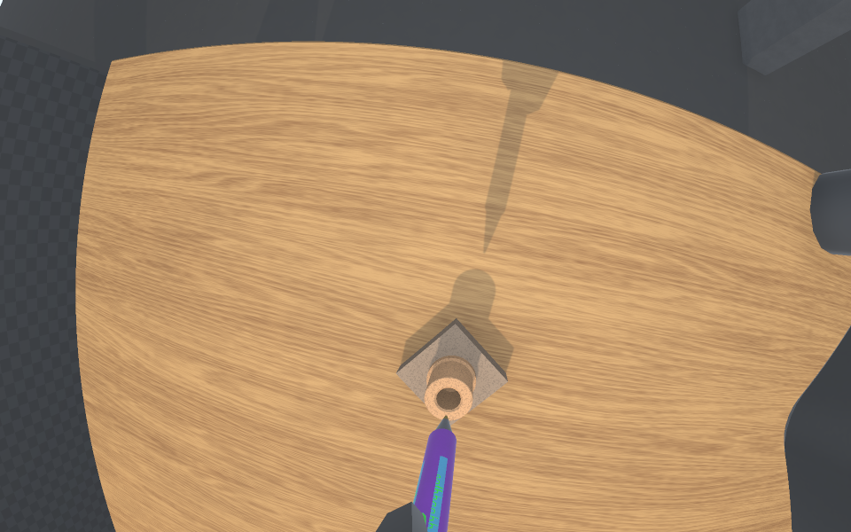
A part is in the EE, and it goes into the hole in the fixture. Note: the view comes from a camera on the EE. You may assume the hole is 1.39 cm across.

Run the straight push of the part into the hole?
Yes. It's lined up and straight, so push it straight in.
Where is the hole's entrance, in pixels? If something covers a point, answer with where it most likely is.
[448, 399]
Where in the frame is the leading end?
[446, 416]
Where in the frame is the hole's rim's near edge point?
[450, 388]
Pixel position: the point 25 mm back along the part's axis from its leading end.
[442, 440]
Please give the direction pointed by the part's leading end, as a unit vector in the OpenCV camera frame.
[0.12, -0.08, 0.99]
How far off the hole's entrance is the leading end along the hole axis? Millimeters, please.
21.4 mm
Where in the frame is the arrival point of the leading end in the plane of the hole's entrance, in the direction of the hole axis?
[448, 399]
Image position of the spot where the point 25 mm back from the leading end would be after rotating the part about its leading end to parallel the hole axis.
[442, 440]
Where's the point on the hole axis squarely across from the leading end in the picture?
[445, 416]
